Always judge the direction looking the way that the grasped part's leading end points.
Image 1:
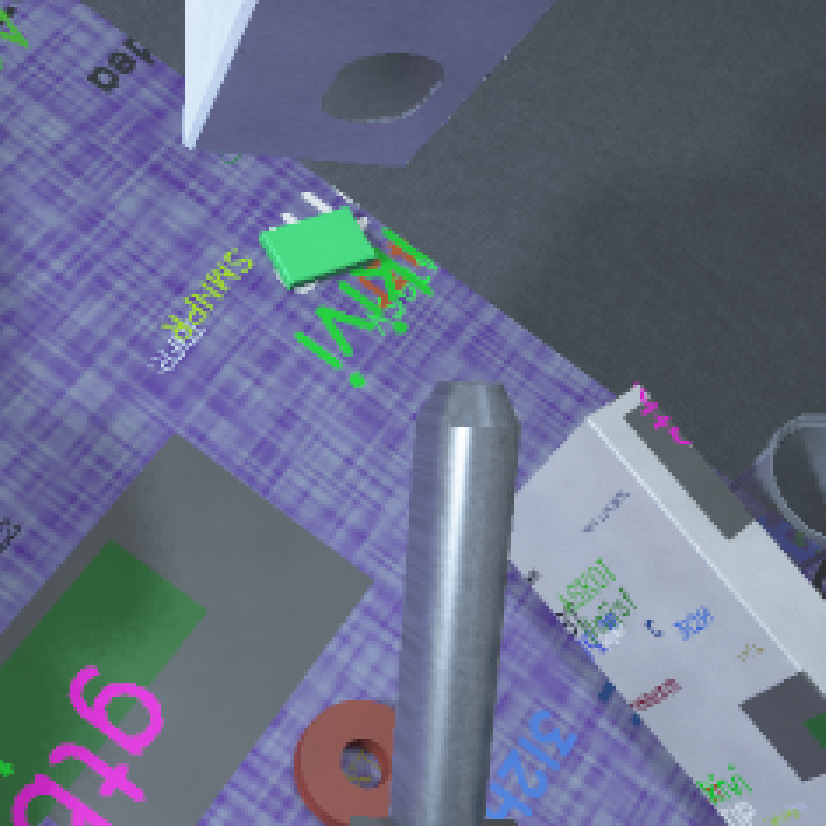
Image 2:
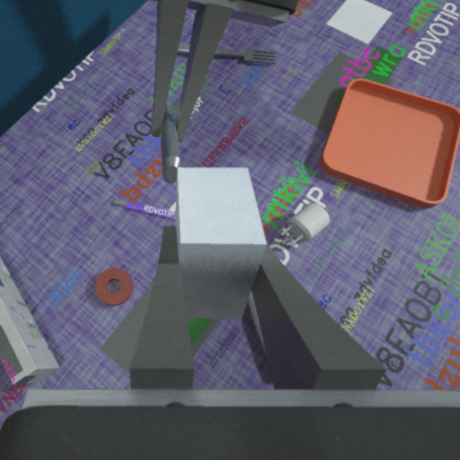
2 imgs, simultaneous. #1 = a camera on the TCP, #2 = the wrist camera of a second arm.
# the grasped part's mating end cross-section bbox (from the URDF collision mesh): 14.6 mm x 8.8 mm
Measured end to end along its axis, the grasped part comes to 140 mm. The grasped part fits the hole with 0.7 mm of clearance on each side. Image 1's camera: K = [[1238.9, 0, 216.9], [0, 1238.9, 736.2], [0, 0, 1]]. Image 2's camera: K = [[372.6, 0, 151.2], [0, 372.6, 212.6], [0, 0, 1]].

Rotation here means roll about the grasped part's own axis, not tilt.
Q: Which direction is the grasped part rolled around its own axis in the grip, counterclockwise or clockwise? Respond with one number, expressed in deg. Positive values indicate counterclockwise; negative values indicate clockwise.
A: -9
